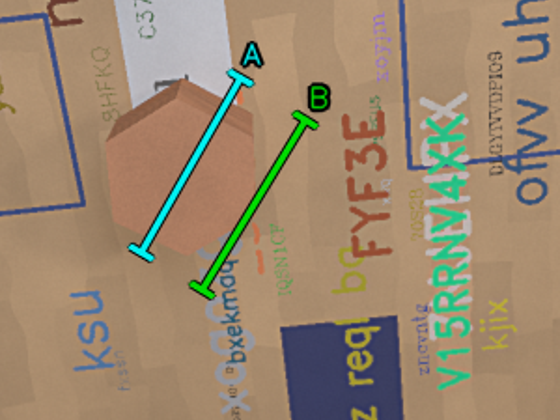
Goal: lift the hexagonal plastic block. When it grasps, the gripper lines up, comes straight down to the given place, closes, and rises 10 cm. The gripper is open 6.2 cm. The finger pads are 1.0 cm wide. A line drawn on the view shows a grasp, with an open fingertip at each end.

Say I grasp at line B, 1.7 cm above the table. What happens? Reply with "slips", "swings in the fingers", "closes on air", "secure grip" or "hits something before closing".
slips
